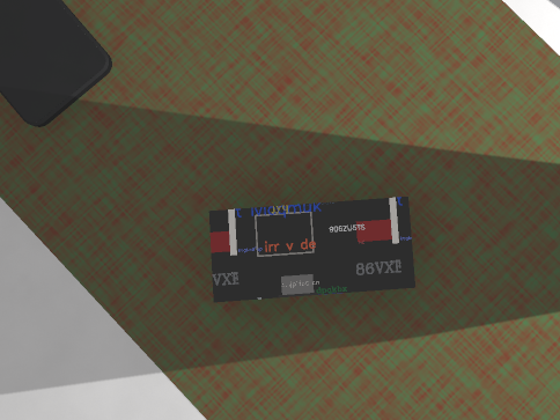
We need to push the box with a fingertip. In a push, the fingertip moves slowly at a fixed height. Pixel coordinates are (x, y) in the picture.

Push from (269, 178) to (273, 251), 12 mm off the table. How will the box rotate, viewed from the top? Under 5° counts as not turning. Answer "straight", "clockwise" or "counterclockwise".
counterclockwise
